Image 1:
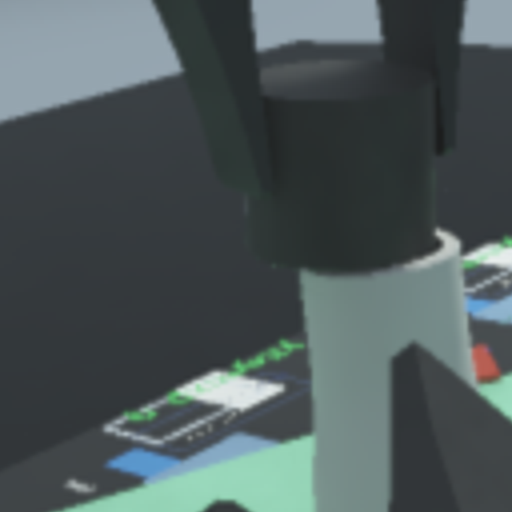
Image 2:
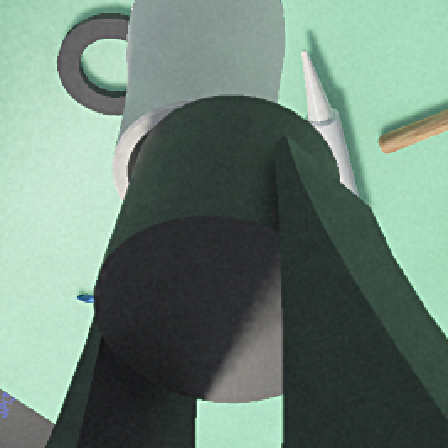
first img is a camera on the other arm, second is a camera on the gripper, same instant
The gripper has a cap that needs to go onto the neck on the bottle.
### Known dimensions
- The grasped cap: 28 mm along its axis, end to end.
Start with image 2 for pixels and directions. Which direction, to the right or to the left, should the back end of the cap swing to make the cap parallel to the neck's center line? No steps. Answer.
Right
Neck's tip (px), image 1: (378, 249)
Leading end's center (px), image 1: (341, 241)
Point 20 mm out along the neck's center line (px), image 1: (365, 134)
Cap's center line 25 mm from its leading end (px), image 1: (336, 98)
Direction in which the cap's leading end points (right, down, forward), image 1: [0.03, 0.97, 0.23]
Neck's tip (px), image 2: (197, 175)
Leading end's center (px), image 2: (237, 181)
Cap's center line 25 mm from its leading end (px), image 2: (220, 297)
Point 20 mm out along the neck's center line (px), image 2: (191, 263)
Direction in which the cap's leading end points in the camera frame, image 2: [0.09, -0.47, 0.88]
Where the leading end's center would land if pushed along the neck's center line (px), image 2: (237, 175)
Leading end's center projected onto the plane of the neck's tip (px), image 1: (342, 250)

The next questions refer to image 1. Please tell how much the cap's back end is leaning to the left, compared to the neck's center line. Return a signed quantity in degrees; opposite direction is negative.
-4.8

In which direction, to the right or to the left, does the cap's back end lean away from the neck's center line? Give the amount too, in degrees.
Right, 4.8 degrees
